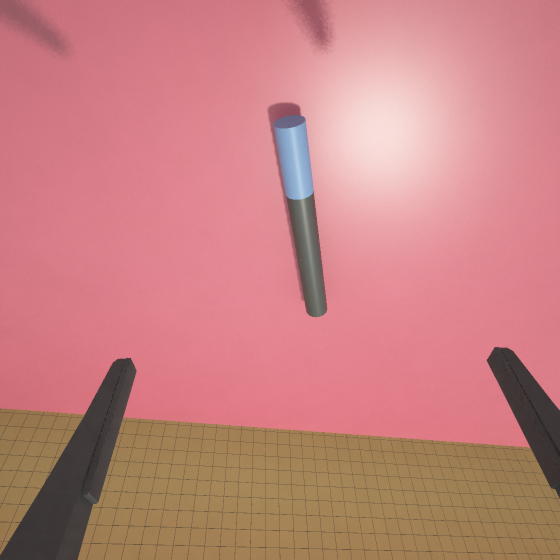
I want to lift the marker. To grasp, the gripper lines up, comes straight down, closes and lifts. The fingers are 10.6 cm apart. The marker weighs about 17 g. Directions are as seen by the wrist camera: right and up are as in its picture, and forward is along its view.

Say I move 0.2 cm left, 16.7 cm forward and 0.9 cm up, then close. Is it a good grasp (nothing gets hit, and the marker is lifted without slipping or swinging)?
Yes

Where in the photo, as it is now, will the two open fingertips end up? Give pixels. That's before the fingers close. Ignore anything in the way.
[218, 301] and [362, 297]

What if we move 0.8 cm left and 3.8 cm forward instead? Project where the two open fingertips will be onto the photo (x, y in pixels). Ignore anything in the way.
[149, 343] and [416, 335]

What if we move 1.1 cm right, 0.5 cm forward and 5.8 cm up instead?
[177, 172] and [518, 164]
